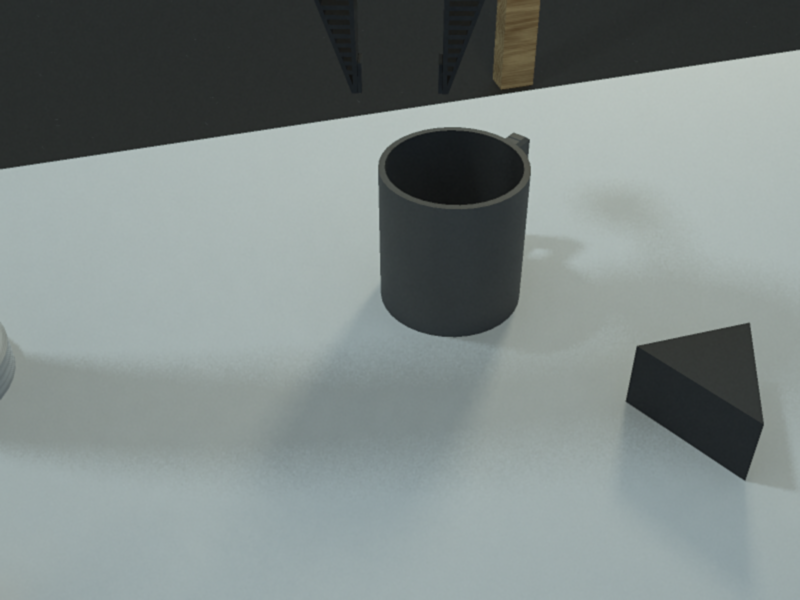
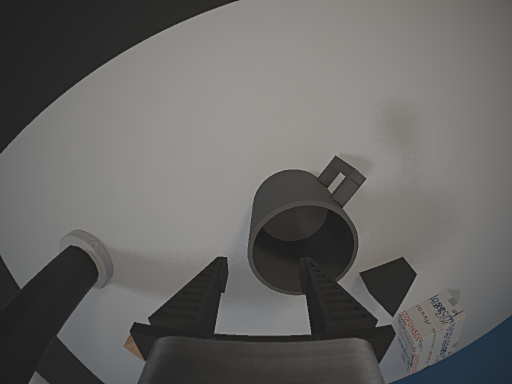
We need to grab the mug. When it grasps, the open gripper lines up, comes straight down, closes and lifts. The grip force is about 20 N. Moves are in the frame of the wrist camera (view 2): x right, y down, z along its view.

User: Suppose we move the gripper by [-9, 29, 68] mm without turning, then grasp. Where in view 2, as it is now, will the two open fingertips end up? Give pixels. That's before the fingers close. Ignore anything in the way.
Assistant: [226, 274] and [273, 274]

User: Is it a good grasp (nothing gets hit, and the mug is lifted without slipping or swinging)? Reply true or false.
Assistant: false

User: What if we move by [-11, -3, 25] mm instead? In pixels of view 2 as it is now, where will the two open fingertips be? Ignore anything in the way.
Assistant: [215, 249] and [275, 250]

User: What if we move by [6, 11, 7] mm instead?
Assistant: [239, 278] and [305, 278]

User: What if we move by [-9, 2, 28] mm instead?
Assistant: [219, 256] and [278, 256]
